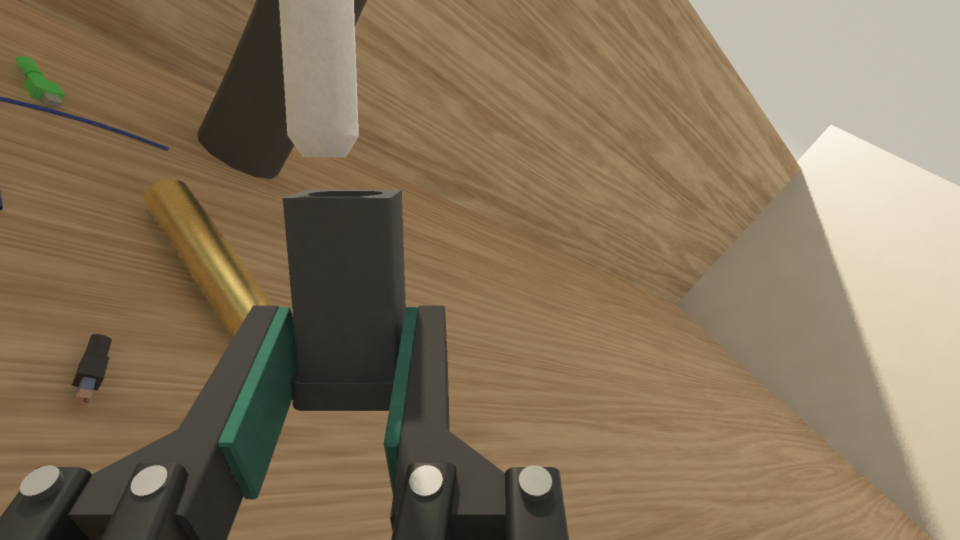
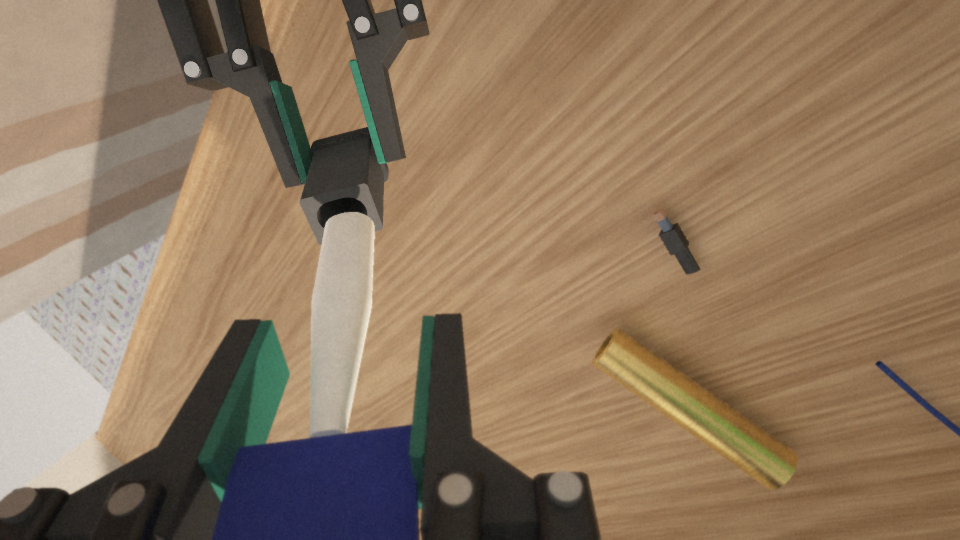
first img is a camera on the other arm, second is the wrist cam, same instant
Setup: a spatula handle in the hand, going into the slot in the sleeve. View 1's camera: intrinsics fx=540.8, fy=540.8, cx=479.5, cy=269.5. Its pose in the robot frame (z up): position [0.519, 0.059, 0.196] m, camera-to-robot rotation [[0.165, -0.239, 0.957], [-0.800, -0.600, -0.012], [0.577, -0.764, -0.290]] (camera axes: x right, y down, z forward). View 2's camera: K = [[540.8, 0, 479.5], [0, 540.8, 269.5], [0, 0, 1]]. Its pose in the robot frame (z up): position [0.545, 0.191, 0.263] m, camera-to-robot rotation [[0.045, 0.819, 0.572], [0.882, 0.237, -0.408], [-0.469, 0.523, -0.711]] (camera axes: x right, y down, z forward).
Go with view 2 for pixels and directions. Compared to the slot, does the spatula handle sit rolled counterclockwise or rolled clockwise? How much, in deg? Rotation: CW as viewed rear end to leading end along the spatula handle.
Clockwise, 10 deg

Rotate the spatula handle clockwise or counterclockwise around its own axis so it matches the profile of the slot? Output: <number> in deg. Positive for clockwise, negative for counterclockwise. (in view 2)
-10

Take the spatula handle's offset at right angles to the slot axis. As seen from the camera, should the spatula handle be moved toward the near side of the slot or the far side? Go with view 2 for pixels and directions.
far

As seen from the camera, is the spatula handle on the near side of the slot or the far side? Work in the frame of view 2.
near

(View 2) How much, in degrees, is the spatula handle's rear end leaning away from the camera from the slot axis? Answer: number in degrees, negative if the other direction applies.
2

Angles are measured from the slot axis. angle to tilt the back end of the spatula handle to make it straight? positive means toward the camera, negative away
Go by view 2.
+2°

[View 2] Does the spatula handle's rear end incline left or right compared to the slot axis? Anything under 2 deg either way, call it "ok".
ok
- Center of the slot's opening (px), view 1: [345, 193]
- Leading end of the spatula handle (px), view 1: [324, 157]
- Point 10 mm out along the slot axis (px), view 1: [342, 141]
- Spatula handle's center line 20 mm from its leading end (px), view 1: [318, 46]
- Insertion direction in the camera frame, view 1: [0.00, 0.97, 0.24]
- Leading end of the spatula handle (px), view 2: [350, 220]
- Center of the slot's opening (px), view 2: [342, 215]
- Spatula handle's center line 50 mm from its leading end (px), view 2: [337, 347]
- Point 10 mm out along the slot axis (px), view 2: [339, 232]
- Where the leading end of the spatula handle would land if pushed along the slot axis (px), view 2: [352, 208]
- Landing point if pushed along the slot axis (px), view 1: [326, 194]

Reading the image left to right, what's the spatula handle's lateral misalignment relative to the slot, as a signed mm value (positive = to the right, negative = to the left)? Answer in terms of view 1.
-3.6 mm

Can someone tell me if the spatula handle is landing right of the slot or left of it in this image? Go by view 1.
It's landing left of it.

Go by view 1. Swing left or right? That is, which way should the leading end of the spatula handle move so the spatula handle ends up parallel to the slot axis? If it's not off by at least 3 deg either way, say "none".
none
